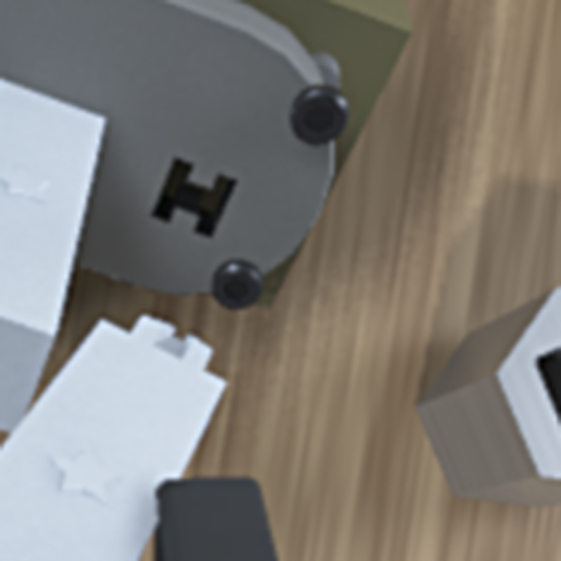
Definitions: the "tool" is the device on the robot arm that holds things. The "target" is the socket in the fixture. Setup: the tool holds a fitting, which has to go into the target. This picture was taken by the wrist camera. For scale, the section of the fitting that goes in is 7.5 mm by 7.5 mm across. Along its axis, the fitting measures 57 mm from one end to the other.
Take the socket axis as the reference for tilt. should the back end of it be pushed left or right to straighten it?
right
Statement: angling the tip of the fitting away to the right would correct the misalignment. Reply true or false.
false
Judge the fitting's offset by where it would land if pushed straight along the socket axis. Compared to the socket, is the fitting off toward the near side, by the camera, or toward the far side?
Toward the far side, 1.8 mm.
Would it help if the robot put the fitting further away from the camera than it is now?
No
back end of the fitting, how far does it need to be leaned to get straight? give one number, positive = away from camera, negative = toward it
+4.4°
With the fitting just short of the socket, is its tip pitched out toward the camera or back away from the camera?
Back away from the camera
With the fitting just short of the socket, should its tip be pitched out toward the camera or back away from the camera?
Out toward the camera
